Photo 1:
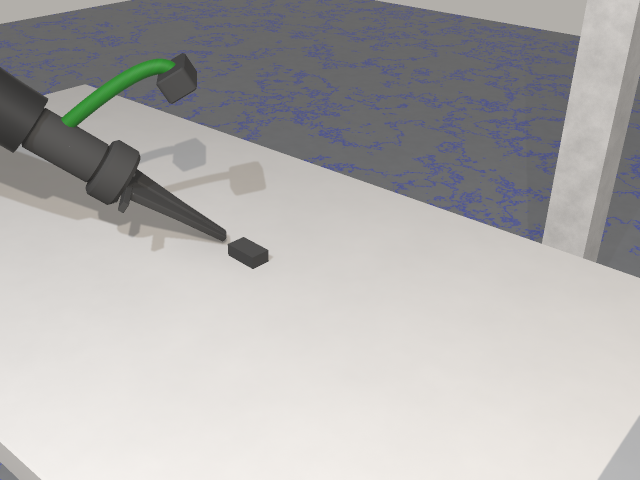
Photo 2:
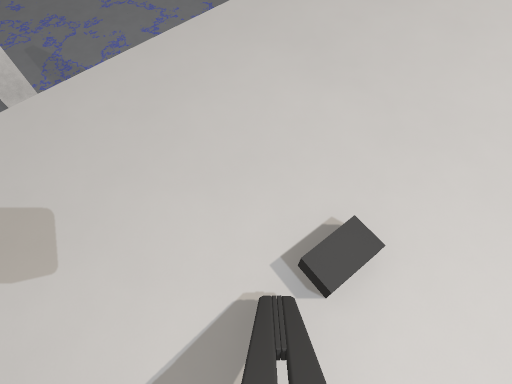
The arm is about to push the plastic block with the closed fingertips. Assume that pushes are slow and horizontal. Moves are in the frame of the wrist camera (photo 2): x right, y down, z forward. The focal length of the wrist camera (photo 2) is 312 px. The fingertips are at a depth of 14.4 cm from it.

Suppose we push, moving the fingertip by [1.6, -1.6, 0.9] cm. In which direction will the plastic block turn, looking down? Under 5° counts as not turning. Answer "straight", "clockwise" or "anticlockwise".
clockwise
